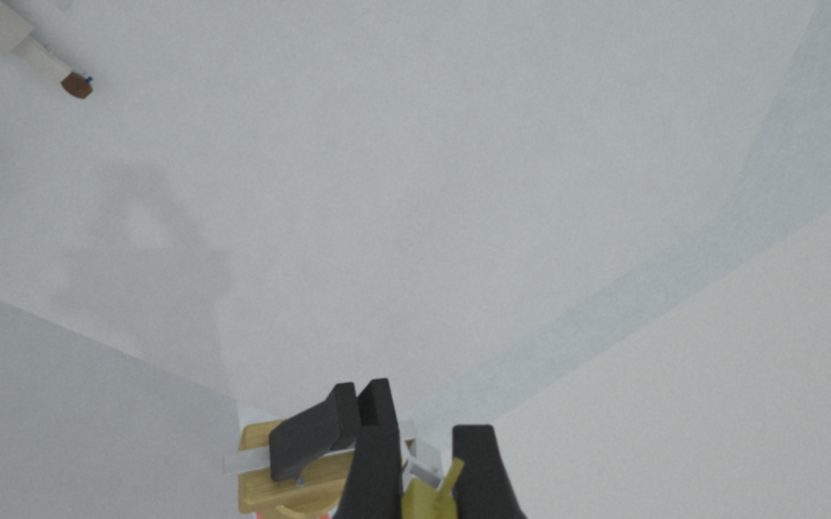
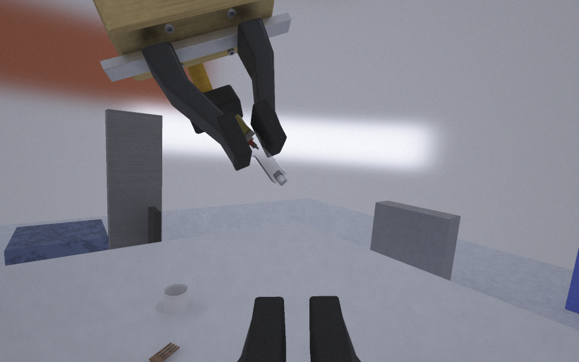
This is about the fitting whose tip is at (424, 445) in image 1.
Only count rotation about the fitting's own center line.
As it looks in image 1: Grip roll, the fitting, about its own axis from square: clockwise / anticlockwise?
Clockwise
